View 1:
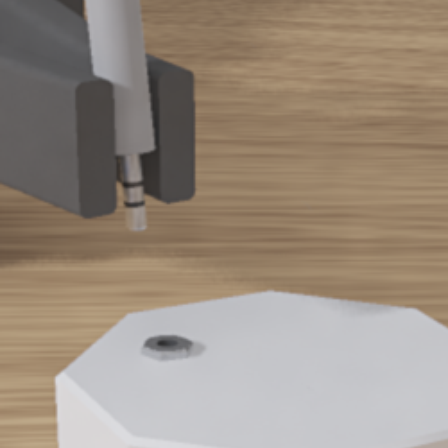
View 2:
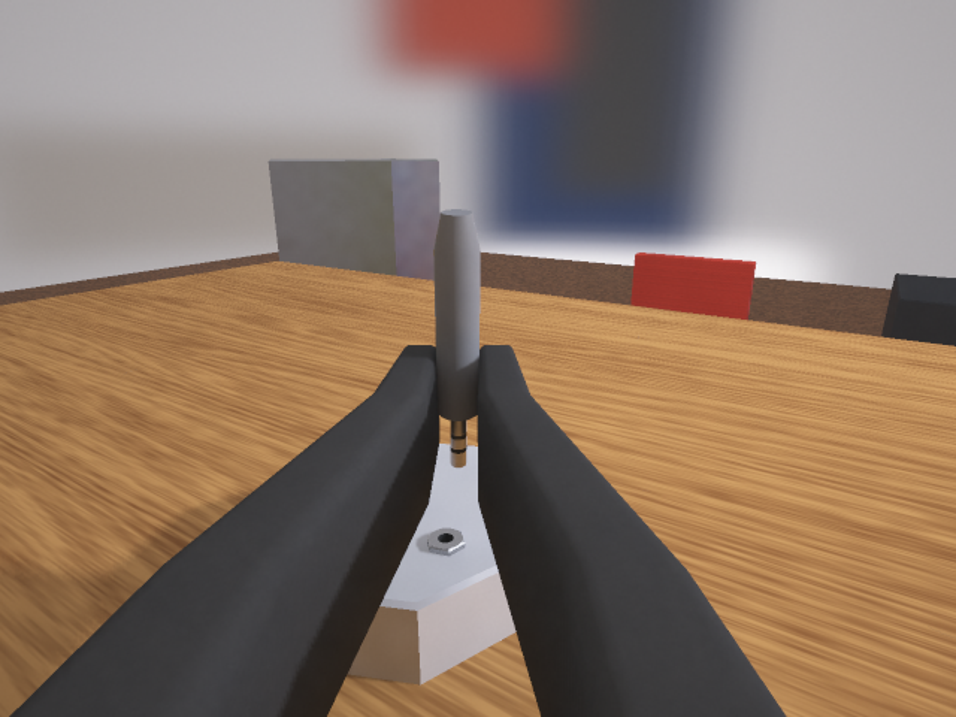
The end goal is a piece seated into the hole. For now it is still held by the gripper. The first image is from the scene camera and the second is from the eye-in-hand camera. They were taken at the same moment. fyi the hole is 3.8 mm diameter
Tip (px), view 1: x=137, y=229
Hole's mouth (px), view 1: x=167, y=343
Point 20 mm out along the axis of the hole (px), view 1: x=165, y=238
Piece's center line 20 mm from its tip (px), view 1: x=125, y=115
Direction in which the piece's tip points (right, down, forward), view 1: [0.02, 0.95, 0.32]
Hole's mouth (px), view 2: x=445, y=538
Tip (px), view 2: x=458, y=465
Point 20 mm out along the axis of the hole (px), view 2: x=443, y=463
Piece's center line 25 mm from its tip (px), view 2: x=457, y=363
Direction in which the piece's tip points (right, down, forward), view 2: [-0.01, 0.90, 0.43]
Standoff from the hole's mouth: 21.4 mm
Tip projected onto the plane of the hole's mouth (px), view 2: x=459, y=546
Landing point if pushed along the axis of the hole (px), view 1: x=140, y=342

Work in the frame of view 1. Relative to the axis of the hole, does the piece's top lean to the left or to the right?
Left

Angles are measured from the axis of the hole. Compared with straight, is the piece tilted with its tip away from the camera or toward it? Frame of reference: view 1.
It's tilted with its tip toward the camera.

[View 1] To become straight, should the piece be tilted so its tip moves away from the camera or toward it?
It should be tilted so its tip moves away from the camera.

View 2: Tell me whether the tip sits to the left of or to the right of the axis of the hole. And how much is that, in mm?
3.3 mm right

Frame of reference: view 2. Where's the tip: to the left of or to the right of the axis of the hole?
Right

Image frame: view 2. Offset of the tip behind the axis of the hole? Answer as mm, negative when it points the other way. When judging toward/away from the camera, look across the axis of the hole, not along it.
-3.5

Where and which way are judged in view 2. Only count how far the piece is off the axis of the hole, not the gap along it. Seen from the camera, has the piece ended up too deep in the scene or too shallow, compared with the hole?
Too shallow
